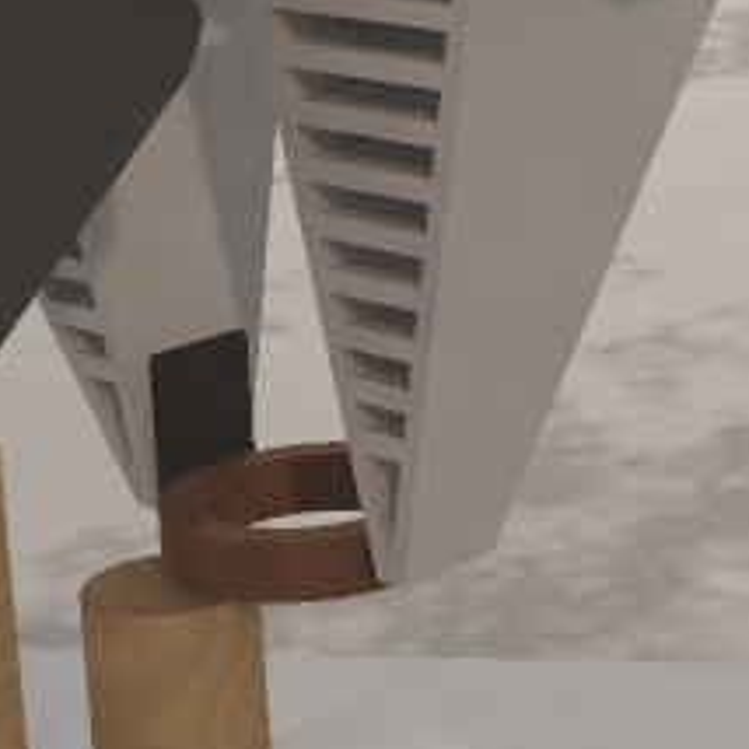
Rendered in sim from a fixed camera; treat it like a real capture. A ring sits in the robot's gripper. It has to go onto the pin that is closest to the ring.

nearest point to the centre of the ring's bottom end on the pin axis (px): (168, 571)
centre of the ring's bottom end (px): (314, 548)
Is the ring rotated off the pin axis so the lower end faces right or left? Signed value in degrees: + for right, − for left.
0
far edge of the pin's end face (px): (169, 553)
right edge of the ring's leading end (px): (463, 532)
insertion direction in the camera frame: [0.02, 0.98, 0.20]
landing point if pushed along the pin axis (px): (315, 560)
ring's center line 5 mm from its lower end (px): (310, 493)
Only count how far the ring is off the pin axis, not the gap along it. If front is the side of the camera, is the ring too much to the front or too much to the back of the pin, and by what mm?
Too much to the back, 1.7 mm.
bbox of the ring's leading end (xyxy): [163, 498, 463, 604]
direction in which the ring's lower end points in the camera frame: [0.02, 0.98, 0.20]
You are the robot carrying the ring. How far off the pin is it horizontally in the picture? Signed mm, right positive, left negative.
+12.1 mm
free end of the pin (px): (169, 583)
